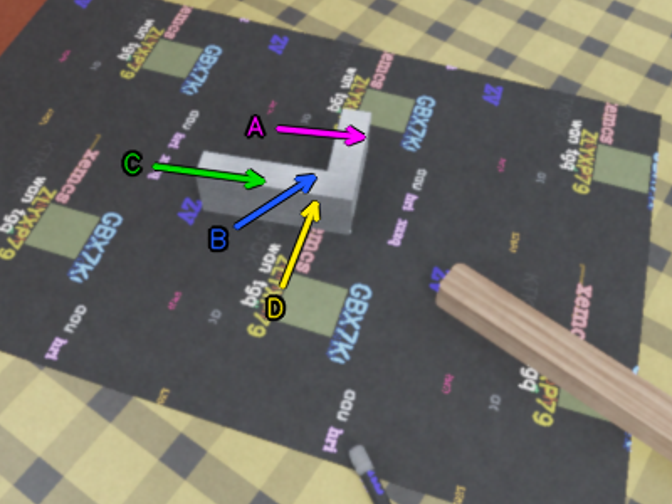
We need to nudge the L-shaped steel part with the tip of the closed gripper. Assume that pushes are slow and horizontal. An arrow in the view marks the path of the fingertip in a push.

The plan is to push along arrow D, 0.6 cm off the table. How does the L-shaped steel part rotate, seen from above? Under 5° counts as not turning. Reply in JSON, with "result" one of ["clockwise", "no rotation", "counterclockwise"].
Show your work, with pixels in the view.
The push goes from (282, 285) to (315, 203).
In the view, it goes mostly up.
The center of mass is at (303, 181). Projected to the push's height, it's at (303, 193).
The push's line passes right of the center of mass.
Pushing up, right of the center of mass, turns it counterclockwise.
Answer: {"result": "counterclockwise"}
